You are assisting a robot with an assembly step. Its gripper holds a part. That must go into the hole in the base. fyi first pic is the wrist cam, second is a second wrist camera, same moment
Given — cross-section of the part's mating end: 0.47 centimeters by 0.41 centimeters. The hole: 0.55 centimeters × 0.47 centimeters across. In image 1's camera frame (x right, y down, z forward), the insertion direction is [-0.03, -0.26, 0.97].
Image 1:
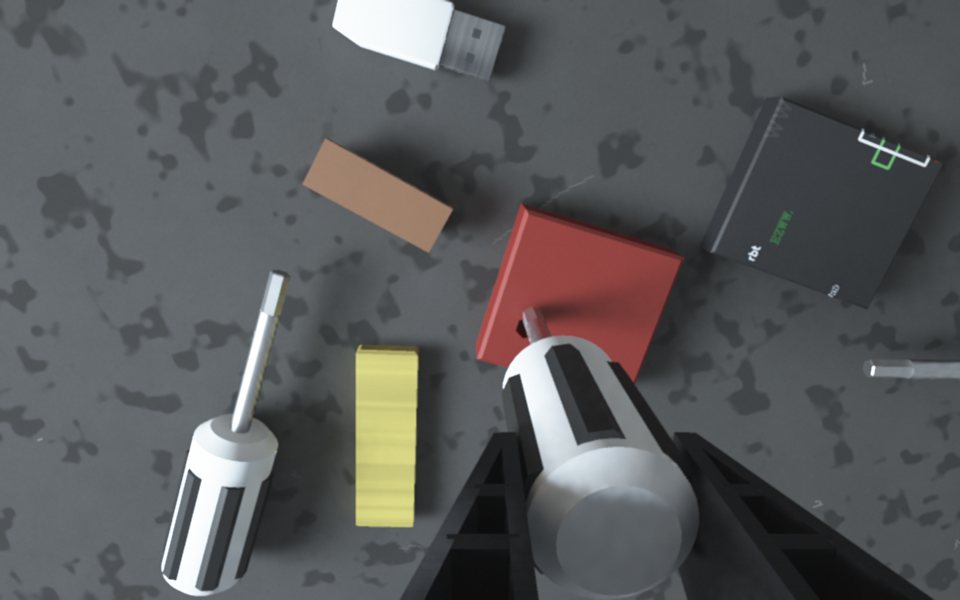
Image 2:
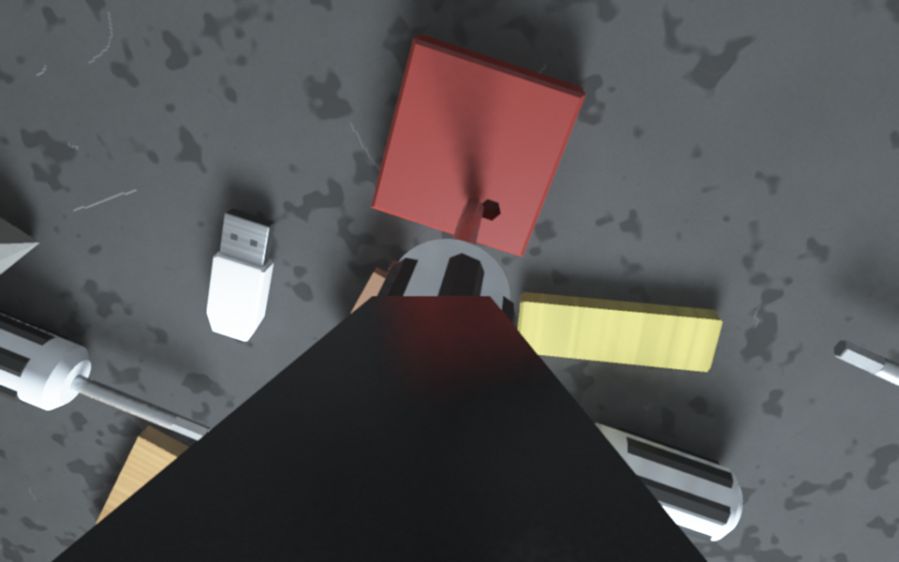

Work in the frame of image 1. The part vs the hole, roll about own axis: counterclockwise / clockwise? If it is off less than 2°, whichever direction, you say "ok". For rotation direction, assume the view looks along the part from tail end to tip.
Counterclockwise

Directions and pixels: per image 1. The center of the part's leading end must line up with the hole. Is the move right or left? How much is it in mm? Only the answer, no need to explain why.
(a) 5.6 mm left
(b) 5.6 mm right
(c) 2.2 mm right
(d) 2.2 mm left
d
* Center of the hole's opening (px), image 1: [526, 328]
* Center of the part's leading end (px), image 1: [531, 315]
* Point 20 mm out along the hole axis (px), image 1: [536, 357]
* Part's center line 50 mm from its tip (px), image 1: [566, 405]
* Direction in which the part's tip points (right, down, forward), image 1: [-0.03, -0.26, 0.97]
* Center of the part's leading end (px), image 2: [473, 207]
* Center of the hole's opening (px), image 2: [489, 210]
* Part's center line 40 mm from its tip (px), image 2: [452, 283]
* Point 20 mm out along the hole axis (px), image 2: [483, 242]
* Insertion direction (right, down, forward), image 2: [0.13, -0.43, 0.90]
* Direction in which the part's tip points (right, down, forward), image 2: [0.13, -0.43, 0.90]
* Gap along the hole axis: 1.4 mm
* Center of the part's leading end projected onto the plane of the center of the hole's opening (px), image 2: [474, 205]
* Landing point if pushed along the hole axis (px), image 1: [531, 313]
